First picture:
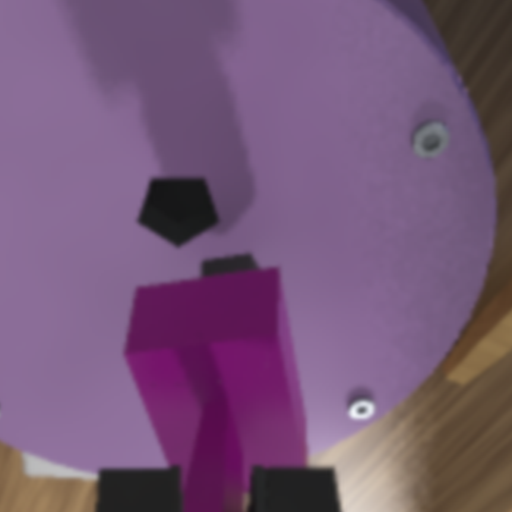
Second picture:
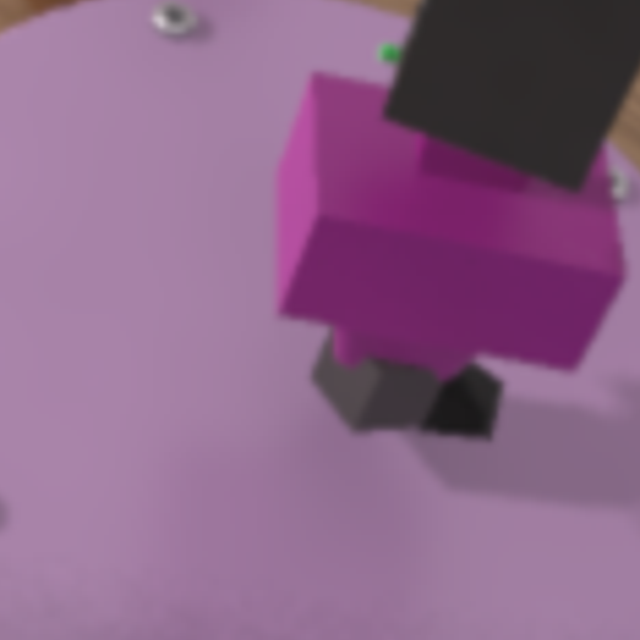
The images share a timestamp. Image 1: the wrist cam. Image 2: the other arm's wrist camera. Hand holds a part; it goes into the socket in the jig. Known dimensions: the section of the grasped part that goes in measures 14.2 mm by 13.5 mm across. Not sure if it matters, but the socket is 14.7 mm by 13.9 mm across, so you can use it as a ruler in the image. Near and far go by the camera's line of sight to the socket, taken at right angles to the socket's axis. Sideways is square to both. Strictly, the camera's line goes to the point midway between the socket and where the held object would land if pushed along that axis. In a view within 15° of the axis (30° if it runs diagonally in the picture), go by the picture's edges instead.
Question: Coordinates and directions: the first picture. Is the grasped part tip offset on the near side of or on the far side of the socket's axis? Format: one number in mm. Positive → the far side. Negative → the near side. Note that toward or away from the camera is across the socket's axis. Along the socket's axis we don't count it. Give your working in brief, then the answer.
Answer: The first picture: leading end at (233, 282), socket at (178, 210)
The second picture: leading end at (369, 391), socket at (451, 392)
Let g be the gap along the axis, d the offset away from the first picture's camera, and s the offset to the right in the first picture
s ≈ 9.0 mm
In the first picture it looks 12.3 mm out along the axis: 0.54 g + 0.84 d - 0.05 s = 12.3
In the second picture it looks -4.4 mm out along the axis: 0.65 g - 0.18 d - 0.74 s = -4.4
Solving: g = 6.5 mm, d = 11.0 mm
Final answer: 11.0
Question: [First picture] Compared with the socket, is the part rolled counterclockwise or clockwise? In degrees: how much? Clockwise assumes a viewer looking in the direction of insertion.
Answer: 14° counterclockwise
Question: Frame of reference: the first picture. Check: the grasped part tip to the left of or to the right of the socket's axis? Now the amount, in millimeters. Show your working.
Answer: Leading end at (233, 282), socket at (178, 210)
Gap along the axis ≈ 6.5 mm
Pushed straight in, it lands at (231, 260)
Its miss has a component of 50.4 px right
Scale that way ≈ 5.59 px/mm
Offset = 50.4 / 5.59 = 9.0 mm
Final answer: 9.0 mm right
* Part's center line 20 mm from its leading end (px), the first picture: (228, 359)
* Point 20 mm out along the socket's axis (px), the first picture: (179, 282)
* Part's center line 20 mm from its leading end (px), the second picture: (424, 271)
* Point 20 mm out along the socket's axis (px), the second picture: (505, 289)
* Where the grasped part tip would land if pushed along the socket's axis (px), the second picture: (353, 423)
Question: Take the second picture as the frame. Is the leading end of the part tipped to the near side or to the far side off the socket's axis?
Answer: Near side
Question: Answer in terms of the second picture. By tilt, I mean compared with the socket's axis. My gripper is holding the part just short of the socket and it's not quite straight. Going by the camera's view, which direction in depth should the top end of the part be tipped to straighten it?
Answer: Toward the camera
